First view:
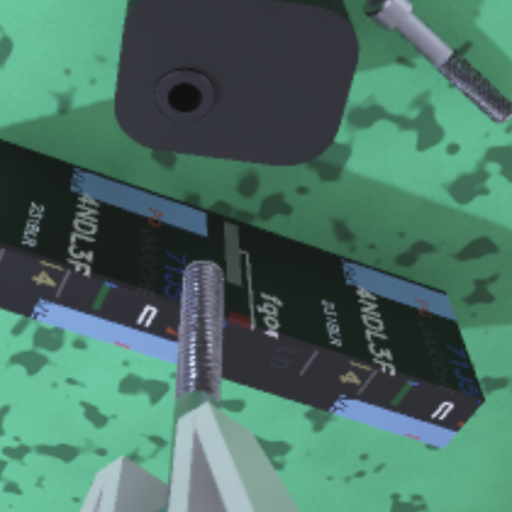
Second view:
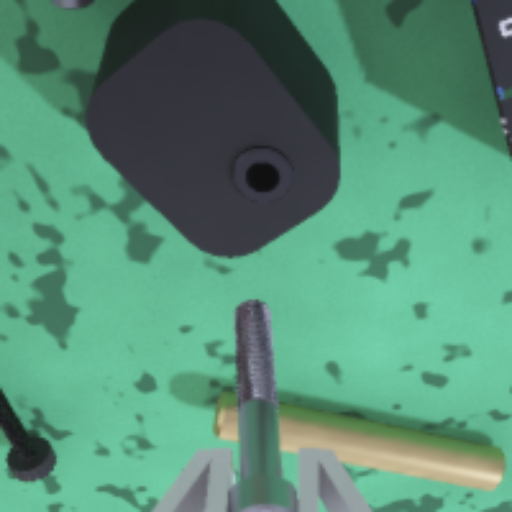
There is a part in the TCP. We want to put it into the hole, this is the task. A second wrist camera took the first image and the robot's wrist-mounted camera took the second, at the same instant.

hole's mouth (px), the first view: (184, 97)
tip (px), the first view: (203, 273)
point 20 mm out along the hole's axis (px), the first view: (184, 174)
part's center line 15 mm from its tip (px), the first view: (198, 379)
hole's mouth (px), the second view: (262, 177)
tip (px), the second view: (252, 312)
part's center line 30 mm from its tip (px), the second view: (262, 491)
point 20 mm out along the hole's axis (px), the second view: (258, 255)
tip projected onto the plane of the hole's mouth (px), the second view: (261, 157)
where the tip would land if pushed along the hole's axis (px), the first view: (200, 110)

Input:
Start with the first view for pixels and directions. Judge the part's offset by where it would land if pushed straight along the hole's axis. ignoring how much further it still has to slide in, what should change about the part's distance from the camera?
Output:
make it closer

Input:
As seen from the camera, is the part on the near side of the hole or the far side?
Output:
far

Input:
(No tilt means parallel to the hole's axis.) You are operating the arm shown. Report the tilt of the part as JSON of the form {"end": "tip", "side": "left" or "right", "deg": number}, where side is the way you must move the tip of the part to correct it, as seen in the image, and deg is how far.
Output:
{"end": "tip", "side": "left", "deg": 3}

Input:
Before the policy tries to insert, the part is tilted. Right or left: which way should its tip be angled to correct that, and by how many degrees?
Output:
Left, 3 degrees

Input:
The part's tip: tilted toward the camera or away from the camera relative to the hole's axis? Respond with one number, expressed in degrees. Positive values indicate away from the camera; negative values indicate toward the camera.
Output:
-3

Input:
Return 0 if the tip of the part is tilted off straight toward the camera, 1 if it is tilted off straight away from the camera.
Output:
0

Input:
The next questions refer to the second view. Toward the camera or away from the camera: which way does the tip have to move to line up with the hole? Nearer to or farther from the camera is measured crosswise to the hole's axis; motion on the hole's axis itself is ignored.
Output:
away

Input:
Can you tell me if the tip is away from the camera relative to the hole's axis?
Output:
no
